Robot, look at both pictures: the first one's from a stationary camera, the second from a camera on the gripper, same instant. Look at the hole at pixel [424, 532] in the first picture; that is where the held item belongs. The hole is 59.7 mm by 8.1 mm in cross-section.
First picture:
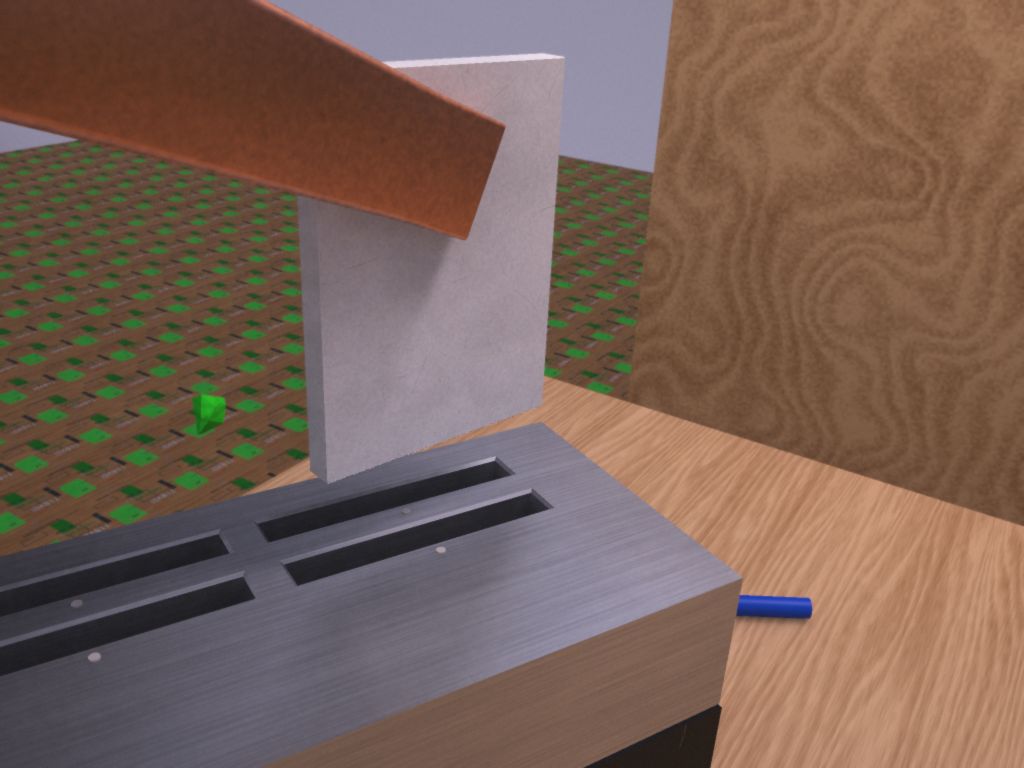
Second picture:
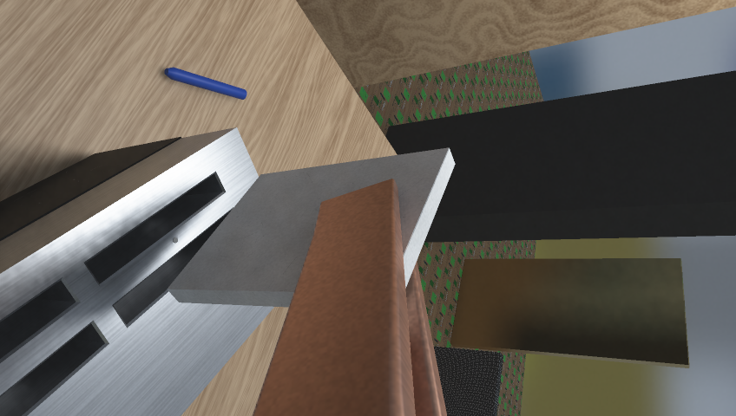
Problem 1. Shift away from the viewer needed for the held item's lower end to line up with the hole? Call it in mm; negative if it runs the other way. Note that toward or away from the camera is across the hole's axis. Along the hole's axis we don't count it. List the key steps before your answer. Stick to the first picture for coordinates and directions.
The first picture: leading end at [434, 436], hole at [424, 532]
The second picture: leading end at [223, 231], hole at [186, 260]
Let g be the gap along the axis, d the offset away from the first picture's camera, and s the offset to the right in the first picture
s ≈ 1.9 mm
In the first picture it looks 20.5 mm out along the axis: 0.82 g + 0.57 d = 20.5
In the second picture it looks -9.9 mm across the axis (down is positive): -0.99 d - 0.14 s = -9.9
Solving: g = 18.2 mm, d = 9.7 mm
Final answer: -9.7
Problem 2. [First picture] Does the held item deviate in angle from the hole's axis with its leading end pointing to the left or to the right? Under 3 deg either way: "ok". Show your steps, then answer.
Leading end at [434, 436]
50 mm back along its center line: [438, 208]
If it were straight, that would be at [439, 209]
The difference has a component of 0.7 px to the left
At about 5.18 px/mm, that's 0.7 / 5.18 = 0.1 mm
Its back end leans asin(0.1 / 50) = 0° that way
Final answer: ok
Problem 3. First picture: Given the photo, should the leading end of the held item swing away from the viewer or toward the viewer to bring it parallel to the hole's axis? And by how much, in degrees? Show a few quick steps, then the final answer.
If it were straight, the held item would be seen about 61° from end-on
It's seen about 62° from end-on
Its back end leans 62 - 61 = 1° away from the viewer, so its leading end points toward the viewer
Final answer: 1 deg away
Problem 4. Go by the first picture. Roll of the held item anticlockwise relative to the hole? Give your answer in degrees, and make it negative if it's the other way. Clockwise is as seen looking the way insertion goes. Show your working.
Across its leading end, its midline runs from [318, 478] to [532, 401]
Matched to the hole, that would run from [306, 467] to [546, 409]
So it's rolled about 10° anticlockwise
Final answer: 10
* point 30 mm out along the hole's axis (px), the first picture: [426, 408]
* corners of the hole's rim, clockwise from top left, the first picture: [283, 561], [531, 490], [550, 507], [297, 583]
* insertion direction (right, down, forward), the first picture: [-0.05, 0.90, 0.43]
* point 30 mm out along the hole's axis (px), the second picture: [246, 260]
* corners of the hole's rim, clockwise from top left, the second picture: [114, 305], [232, 209], [241, 226], [127, 324]
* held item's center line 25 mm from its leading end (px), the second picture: [278, 228]
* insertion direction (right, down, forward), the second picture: [-0.86, 0.05, 0.51]
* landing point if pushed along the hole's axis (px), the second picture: [188, 233]
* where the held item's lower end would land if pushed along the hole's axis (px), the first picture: [433, 507]
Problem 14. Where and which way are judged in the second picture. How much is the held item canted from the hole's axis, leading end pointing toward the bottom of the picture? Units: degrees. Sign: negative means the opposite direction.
1
